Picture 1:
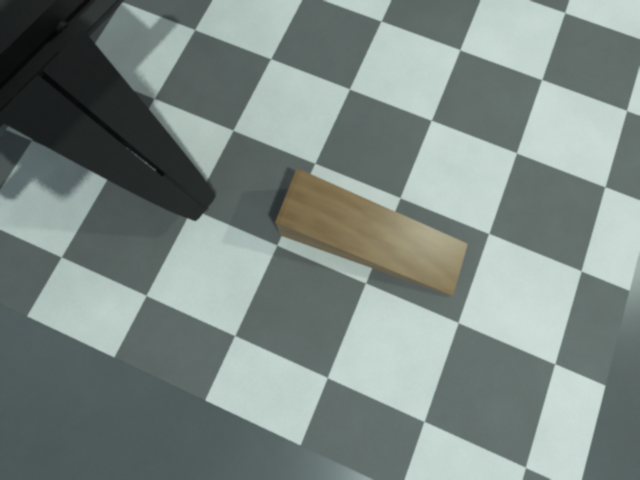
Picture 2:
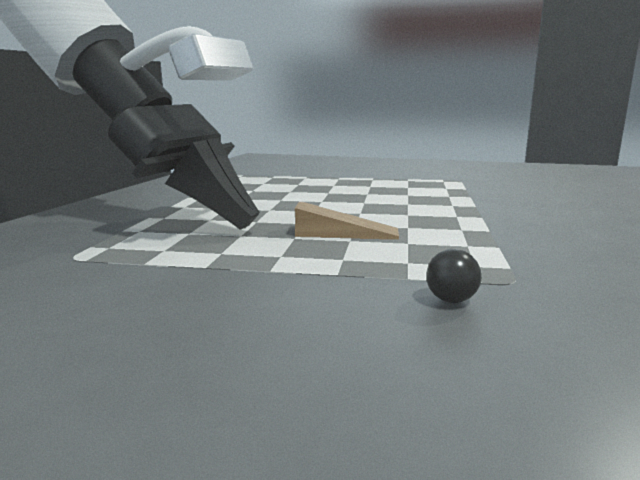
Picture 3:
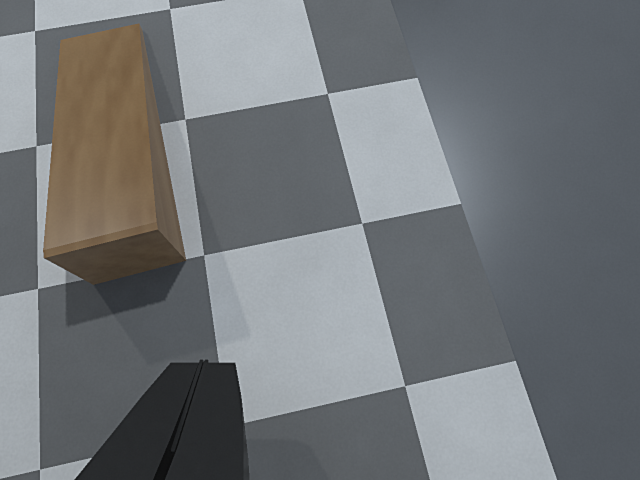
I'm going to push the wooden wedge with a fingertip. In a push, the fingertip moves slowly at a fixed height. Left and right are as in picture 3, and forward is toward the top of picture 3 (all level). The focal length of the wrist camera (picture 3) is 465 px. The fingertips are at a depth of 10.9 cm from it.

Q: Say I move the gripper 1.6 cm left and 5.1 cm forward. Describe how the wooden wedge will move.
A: It slides, and turns counterclockwise by about 10° (seen from above).

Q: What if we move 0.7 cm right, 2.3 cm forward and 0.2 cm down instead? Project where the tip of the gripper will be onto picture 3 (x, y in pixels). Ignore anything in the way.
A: (246, 295)

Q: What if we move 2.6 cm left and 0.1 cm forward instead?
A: (99, 381)

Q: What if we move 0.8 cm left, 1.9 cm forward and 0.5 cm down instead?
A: (189, 311)
